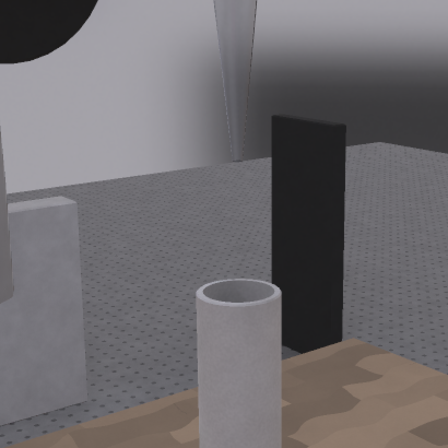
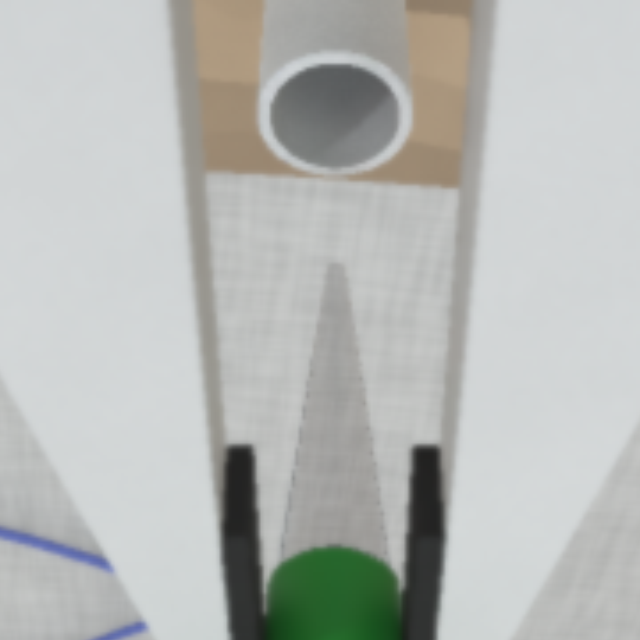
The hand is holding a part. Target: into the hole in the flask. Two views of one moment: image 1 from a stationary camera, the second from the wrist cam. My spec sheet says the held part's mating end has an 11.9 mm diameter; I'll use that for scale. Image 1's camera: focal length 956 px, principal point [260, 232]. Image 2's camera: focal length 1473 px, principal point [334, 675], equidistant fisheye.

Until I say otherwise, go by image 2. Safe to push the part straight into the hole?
Yes. It's lined up and straight, so push it straight in.
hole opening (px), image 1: [238, 291]
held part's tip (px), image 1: [237, 161]
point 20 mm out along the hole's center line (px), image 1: [237, 211]
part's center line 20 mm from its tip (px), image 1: [236, 76]
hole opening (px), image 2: [335, 116]
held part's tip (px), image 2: [336, 270]
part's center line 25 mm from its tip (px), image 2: [335, 422]
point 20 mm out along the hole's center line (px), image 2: [335, 207]
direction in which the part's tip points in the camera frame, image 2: [0.01, -0.84, 0.55]
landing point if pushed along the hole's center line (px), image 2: [336, 116]
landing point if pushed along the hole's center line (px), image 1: [238, 290]
